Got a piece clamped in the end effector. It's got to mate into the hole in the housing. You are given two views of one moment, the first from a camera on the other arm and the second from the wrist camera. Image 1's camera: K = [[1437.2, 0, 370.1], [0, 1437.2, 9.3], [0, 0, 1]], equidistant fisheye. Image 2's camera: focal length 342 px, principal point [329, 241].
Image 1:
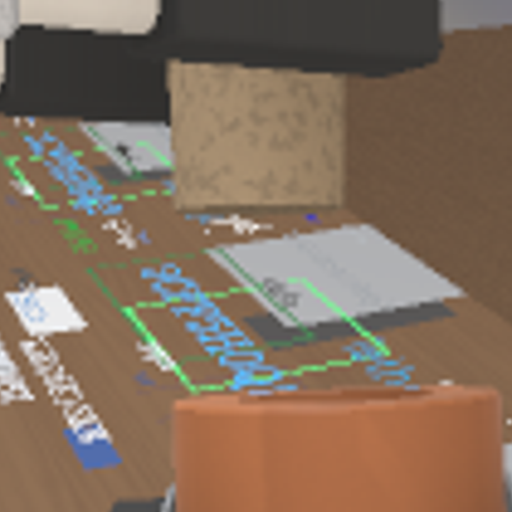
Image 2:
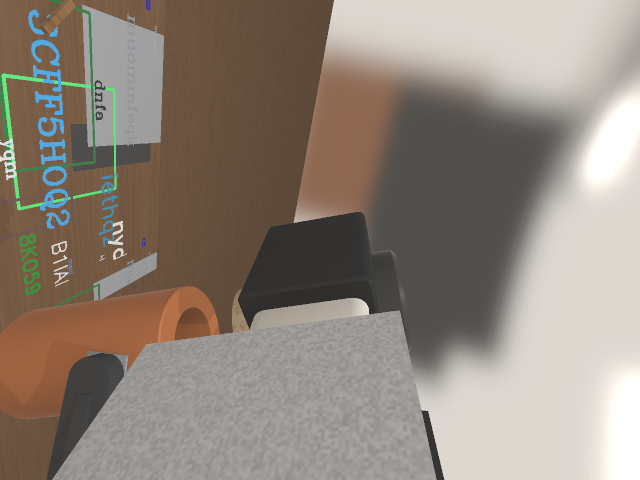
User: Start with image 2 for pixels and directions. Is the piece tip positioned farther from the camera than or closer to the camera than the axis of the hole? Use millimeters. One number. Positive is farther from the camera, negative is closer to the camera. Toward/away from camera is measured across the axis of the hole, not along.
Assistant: -7.2

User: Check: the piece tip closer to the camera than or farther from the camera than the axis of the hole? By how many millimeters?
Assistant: Closer, 7.2 mm

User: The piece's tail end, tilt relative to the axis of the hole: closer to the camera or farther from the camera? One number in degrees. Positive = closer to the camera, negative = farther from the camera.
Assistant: -1
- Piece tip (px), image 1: [259, 210]
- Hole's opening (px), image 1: [336, 396]
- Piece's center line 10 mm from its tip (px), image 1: [257, 110]
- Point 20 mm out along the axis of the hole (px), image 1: [328, 189]
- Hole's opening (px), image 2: [194, 341]
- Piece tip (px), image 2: [245, 321]
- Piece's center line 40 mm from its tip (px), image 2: [401, 300]
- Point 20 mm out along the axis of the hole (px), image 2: [262, 332]
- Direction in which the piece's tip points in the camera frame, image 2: [-0.98, 0.15, 0.11]
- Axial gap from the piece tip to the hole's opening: 18.5 mm
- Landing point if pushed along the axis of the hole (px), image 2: [179, 330]
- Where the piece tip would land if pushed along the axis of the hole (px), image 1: [265, 396]

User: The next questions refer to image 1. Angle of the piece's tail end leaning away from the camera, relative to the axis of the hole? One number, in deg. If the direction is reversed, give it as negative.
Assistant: 0
